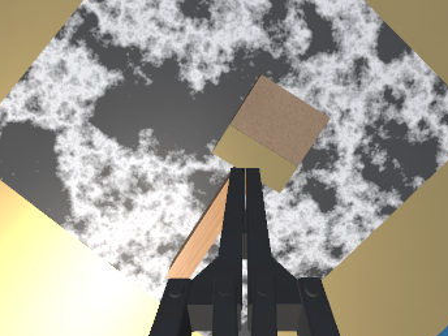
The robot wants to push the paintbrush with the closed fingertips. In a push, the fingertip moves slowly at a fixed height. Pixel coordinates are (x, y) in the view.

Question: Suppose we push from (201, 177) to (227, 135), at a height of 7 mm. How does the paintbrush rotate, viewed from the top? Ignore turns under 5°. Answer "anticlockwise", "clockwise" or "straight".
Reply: clockwise
